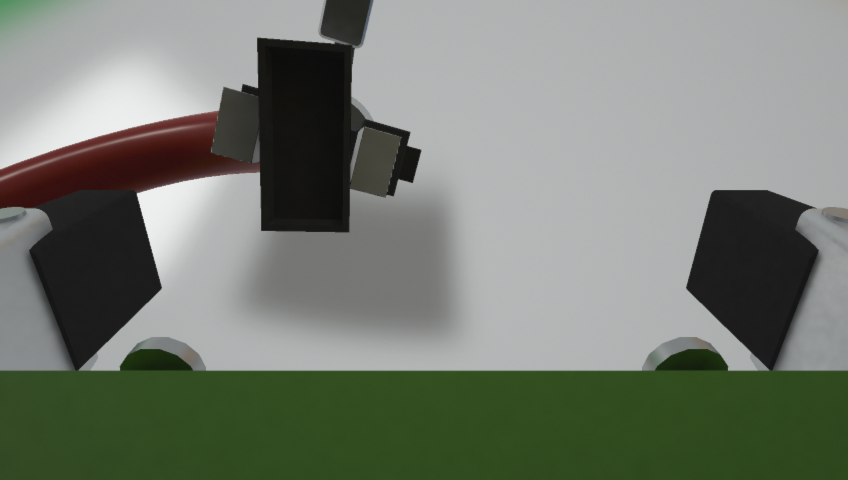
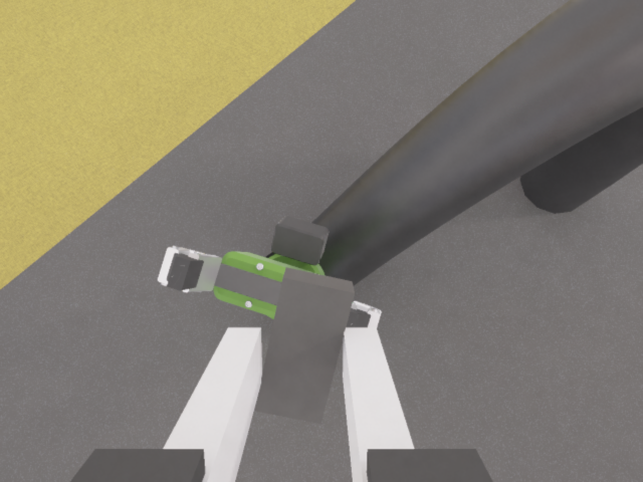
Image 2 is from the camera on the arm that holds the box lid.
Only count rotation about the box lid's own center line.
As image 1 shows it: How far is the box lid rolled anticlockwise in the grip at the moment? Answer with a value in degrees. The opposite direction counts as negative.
13
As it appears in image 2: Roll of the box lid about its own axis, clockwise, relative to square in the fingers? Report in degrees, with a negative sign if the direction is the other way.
13
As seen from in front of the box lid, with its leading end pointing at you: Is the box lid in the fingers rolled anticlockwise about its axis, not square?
yes
